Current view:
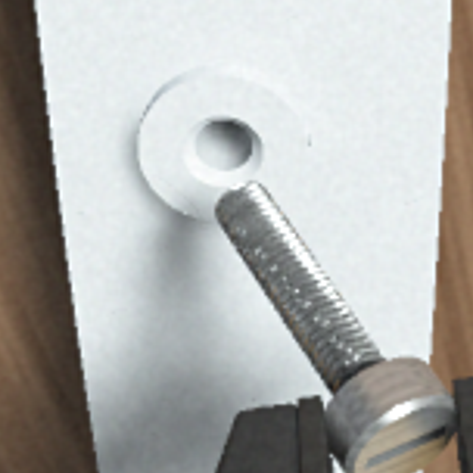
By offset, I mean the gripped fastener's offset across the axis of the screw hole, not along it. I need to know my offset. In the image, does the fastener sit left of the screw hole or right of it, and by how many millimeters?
Right of it, 2 mm

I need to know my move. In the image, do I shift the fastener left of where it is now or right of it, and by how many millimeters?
Left of it, 2 mm

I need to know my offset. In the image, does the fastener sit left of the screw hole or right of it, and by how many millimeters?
Right of it, 2 mm

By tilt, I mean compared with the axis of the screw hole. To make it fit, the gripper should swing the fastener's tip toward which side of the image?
Right

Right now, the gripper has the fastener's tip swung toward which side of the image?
Left

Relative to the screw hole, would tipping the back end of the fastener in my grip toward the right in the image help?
No

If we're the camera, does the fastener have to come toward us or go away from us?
away from us

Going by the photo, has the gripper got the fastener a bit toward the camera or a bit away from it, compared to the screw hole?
A bit toward the camera, 1 mm.

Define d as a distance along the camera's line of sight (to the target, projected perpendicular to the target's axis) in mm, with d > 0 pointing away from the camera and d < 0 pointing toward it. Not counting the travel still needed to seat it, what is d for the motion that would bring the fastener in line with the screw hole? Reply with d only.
1

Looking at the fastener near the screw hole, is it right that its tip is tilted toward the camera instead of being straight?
Yes

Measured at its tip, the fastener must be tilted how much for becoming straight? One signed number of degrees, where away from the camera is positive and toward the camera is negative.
+7°
